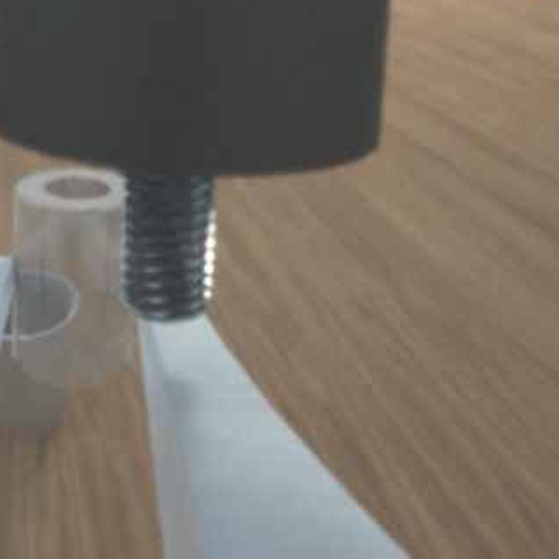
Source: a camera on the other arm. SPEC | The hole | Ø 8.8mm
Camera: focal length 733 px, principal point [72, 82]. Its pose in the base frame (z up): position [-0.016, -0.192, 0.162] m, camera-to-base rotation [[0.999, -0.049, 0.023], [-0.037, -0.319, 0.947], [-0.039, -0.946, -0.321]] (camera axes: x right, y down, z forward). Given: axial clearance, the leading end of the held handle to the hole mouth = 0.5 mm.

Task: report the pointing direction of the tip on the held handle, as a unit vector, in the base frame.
[-0.07, -0.13, -0.99]
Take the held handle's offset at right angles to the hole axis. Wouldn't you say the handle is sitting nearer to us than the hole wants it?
Yes
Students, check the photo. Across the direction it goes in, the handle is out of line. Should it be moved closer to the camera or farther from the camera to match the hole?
Farther
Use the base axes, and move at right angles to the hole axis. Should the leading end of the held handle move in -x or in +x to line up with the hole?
-x
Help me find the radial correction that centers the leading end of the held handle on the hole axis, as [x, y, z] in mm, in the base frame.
[-6.4, 31.3, -3.6]
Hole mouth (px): [77, 187]
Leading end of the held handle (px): [163, 302]
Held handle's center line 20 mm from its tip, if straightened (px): [175, 79]
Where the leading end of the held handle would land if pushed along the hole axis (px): [162, 308]
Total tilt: 0 degrees
